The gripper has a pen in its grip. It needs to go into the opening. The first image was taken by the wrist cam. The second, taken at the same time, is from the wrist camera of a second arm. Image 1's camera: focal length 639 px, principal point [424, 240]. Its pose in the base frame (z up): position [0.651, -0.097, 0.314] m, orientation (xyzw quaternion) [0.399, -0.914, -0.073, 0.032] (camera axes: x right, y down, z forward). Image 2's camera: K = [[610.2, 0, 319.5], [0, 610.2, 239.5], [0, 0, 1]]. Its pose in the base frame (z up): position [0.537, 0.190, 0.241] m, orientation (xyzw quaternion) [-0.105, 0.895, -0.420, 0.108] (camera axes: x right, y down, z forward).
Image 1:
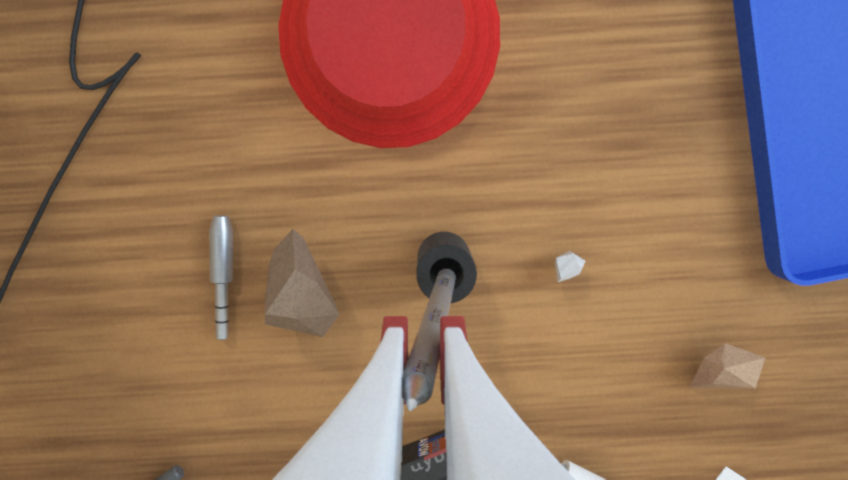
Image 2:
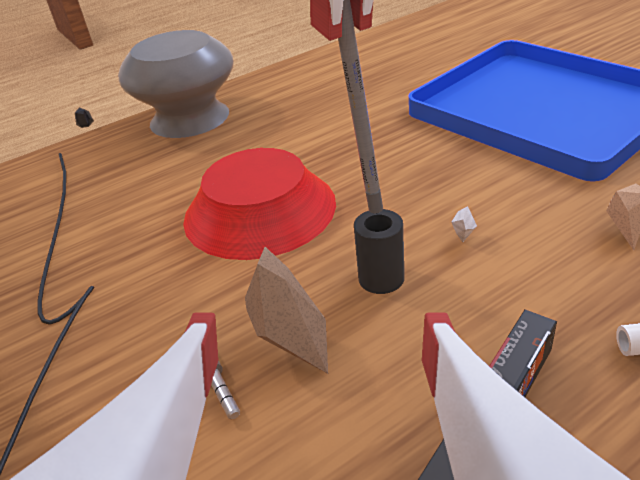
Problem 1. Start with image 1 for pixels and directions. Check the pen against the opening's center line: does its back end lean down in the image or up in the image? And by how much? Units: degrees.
1° up
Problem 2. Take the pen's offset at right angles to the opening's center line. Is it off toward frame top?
Yes
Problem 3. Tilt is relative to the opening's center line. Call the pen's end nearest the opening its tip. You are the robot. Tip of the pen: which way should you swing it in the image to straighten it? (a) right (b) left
b
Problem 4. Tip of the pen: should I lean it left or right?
Left.
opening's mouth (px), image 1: [446, 274]
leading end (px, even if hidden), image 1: [446, 277]
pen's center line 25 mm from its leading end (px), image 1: [443, 289]
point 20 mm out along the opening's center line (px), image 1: [448, 285]
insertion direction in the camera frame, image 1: [0.00, -0.16, 0.99]
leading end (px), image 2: [376, 210]
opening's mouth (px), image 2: [378, 223]
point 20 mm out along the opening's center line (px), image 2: [376, 192]
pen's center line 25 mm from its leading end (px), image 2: [369, 171]
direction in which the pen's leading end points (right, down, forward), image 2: [0.19, 0.75, 0.64]
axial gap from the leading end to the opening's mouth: 8.4 mm
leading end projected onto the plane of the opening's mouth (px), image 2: [376, 222]
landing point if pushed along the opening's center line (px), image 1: [445, 273]
